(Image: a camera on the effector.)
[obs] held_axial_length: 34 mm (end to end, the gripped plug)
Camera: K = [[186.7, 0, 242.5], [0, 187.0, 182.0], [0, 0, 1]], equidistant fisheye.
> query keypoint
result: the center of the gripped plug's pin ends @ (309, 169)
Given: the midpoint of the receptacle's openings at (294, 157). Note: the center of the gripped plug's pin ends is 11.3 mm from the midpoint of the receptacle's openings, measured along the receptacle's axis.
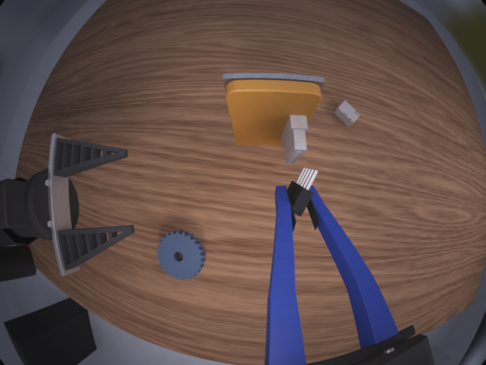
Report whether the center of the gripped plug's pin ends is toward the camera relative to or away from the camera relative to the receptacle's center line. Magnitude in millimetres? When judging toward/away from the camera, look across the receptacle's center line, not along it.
Can't tell exactly from this view: probably between 10.0 mm toward and 3.0 mm away. A closer look or another angle would help.

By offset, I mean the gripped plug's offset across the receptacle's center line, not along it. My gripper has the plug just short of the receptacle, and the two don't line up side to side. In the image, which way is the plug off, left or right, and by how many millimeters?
Right, 12.0 mm

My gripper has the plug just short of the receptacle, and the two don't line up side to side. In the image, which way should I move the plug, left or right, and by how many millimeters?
Left, 12.0 mm

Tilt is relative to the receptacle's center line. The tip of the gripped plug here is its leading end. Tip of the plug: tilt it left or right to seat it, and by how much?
Left by 30°

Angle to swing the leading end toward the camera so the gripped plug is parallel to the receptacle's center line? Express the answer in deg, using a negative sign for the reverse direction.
-8

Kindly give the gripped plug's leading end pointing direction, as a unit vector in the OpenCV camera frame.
[0.44, -0.89, -0.14]

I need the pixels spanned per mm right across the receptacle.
1.2

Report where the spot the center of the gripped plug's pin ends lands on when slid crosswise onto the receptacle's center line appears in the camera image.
(295, 170)

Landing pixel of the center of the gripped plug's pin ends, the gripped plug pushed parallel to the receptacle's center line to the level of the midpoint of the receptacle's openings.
(308, 155)
